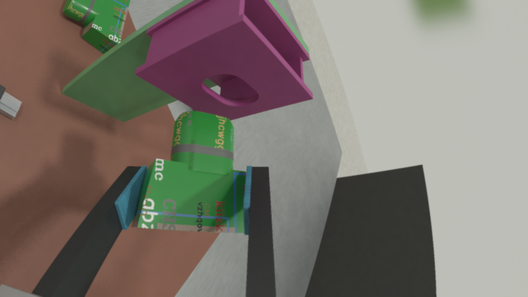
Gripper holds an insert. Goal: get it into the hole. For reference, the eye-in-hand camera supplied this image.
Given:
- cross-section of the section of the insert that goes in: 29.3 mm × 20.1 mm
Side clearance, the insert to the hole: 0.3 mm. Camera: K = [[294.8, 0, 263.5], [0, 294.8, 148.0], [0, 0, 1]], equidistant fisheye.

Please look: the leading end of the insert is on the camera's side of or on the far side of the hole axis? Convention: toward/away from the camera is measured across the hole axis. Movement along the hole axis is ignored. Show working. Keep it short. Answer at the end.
Tip at [205, 120], hole at [231, 91]
Gap along the axis ≈ 11.6 mm
Pushed straight in, it lands at [207, 99]
Its miss has a component of 9.9 px away from the camera
Scale that way ≈ 1.03 px/mm
Offset = 9.9 / 1.03 = 9.6 mm
Final answer: Far side
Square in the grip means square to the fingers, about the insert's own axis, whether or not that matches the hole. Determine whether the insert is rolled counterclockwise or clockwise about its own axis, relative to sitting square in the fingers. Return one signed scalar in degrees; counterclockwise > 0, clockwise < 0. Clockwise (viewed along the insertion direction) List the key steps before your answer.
Across its tip, its midline runs from [179, 115] to [229, 125]
Square in the fingers, that would run from [179, 120] to [231, 120]
So it's rolled about 31° clockwise
Final answer: -31
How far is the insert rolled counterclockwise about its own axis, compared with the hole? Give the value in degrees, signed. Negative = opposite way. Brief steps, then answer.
Across its tip, its midline runs from [179, 115] to [229, 125]
Matched to the hole, that would run from [186, 111] to [221, 128]
So it's rolled about 28° counterclockwise
Final answer: 28
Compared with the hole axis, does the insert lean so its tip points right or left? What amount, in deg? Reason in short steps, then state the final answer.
Tip at [205, 120]
50 mm back along its center line: [199, 226]
If it were straight, that would be at [197, 225]
The difference has a component of 1.4 px right
At about 2.27 px/mm, that's 1.4 / 2.27 = 0.6 mm
Its back end leans asin(0.6 / 50) = 1° that way, so its tip points left
Final answer: Left, 1 deg
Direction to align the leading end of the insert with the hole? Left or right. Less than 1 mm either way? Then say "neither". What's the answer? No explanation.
Right
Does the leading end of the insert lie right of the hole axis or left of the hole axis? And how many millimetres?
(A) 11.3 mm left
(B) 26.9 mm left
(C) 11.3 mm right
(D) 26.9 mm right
A
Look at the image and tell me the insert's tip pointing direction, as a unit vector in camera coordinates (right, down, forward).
[0.00, -0.96, 0.29]
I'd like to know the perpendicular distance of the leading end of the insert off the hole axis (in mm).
14.8 mm
